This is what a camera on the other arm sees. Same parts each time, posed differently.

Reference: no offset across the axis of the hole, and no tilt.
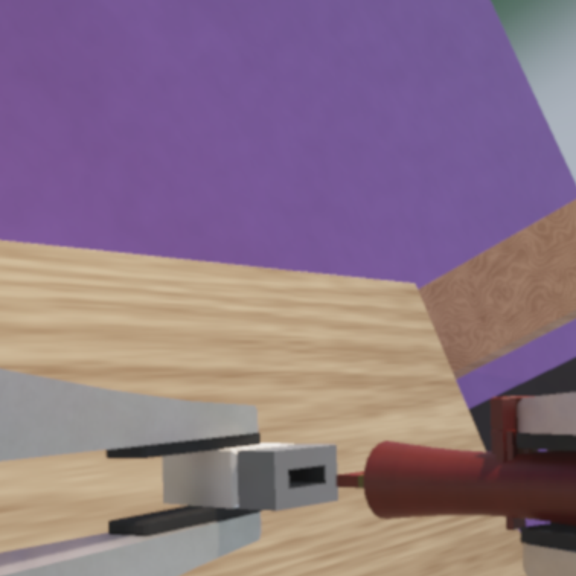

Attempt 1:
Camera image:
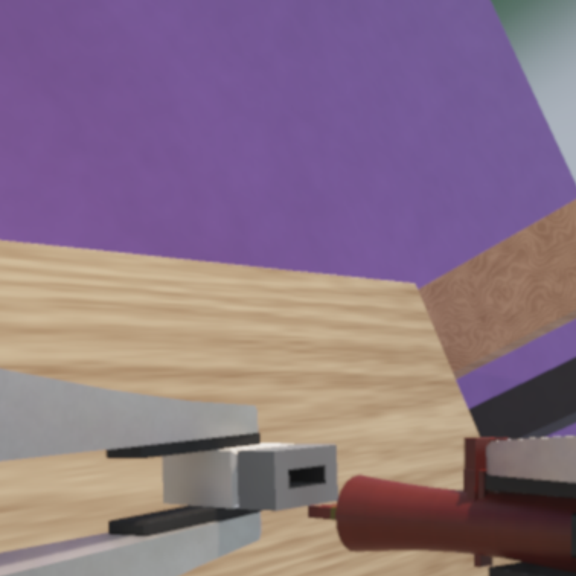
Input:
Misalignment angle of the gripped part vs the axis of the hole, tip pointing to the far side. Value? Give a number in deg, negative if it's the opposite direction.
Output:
-2.5
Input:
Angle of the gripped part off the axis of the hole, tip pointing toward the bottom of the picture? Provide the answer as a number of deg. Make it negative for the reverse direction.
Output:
-0.8
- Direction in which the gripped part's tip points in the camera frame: [-0.80, 0.02, 0.61]

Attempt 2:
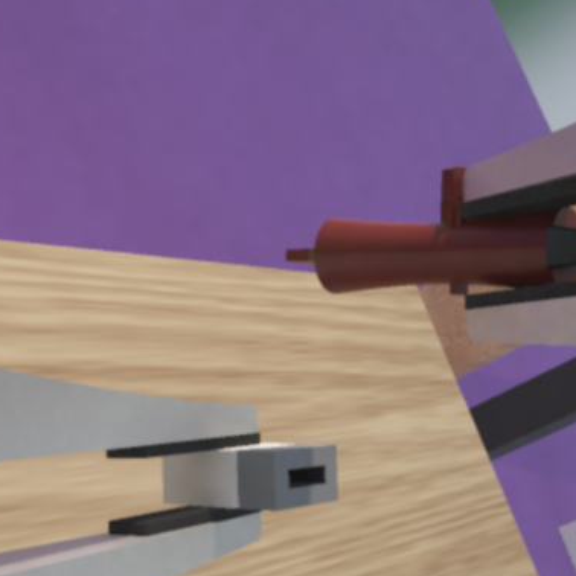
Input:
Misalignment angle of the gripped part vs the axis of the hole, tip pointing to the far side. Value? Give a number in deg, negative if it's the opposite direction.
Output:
-4.3
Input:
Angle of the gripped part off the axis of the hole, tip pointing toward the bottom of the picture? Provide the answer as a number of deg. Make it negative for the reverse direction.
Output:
-4.3
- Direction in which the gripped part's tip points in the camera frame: [-0.82, -0.04, 0.58]

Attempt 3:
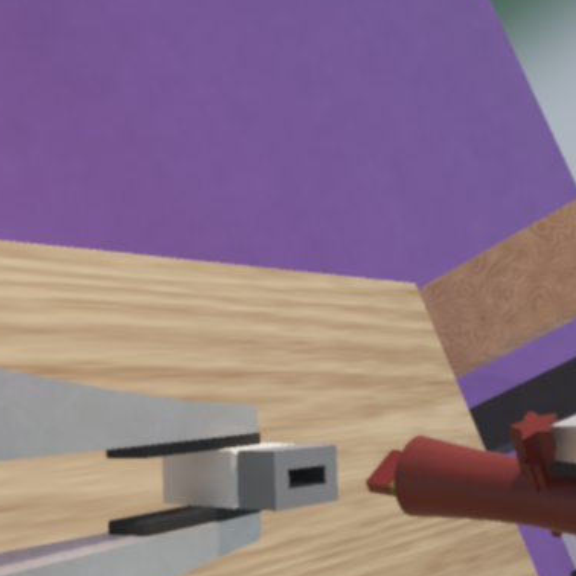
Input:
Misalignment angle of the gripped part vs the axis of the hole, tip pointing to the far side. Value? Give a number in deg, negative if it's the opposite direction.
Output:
-0.7
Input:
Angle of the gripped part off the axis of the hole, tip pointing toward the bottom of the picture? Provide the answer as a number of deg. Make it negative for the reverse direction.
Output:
-5.3
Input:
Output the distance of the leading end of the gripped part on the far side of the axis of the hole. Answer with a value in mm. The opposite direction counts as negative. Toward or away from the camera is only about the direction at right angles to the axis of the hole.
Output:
-0.4
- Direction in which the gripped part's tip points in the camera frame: [-0.77, -0.06, 0.63]

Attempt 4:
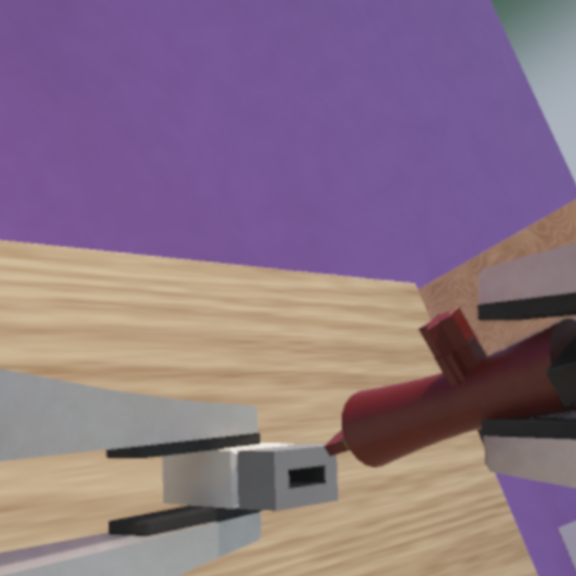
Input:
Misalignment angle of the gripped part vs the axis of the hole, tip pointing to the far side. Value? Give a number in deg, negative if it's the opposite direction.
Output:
+8.3
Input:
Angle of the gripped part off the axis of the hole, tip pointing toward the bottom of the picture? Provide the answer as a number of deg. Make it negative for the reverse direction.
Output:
+12.2
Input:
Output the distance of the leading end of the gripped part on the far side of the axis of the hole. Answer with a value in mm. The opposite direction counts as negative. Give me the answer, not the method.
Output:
-0.4
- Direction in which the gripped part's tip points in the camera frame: [-0.66, 0.26, 0.71]
